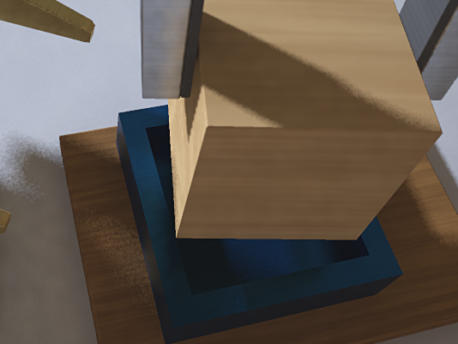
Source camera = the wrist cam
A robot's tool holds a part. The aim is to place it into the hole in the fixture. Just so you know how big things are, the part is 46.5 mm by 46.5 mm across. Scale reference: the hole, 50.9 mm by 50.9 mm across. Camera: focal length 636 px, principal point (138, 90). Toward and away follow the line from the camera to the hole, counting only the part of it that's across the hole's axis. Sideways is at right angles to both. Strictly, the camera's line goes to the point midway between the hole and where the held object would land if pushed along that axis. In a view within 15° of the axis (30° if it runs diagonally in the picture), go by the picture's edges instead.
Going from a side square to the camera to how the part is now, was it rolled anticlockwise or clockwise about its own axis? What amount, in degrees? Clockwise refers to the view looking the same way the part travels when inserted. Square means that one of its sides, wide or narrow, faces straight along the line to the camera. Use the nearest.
26° anticlockwise
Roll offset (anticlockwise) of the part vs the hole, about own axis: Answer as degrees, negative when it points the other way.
-12
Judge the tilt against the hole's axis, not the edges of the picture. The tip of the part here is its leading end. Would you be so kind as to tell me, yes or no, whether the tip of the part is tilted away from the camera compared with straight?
No
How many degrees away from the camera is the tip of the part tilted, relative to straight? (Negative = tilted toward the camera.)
-3°
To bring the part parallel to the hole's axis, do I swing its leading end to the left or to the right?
Left
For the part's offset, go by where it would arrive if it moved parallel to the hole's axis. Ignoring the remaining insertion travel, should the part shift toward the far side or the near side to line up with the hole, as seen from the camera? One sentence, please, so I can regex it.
It should shift toward the near side.
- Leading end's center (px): (254, 160)
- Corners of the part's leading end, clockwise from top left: (167, 91), (320, 95), (355, 240), (175, 238)
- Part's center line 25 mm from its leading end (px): (276, 107)
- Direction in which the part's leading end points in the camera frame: [-0.07, 0.61, 0.79]
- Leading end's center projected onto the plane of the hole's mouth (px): (246, 177)
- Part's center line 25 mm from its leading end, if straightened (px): (277, 113)
